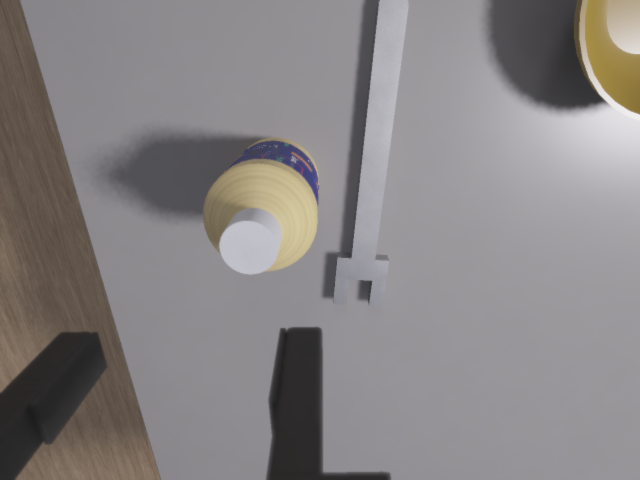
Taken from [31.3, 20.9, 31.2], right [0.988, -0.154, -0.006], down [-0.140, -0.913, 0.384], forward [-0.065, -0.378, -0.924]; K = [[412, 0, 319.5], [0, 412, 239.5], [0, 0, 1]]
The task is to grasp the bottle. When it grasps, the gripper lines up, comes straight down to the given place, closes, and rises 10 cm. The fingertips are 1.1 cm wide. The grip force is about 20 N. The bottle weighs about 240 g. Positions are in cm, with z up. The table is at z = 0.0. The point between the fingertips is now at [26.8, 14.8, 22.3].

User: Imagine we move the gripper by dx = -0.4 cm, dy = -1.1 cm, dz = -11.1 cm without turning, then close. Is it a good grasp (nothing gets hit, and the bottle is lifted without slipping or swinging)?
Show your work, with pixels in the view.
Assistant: Open fingertips: [208, 233] and [298, 230]
Their height above the table: 11.2 cm
Way in: clear.
The fingers overlap it by 1.9 cm from their tips.
Width at the pads: 2.7 cm
Once gripped, the pads press on it head-on.
Weight: about 240 g
Center of mass: [268, 200], 0.1 cm horizontally from the middle of where it's gripped
The pads can hold that.
Answer: Yes.
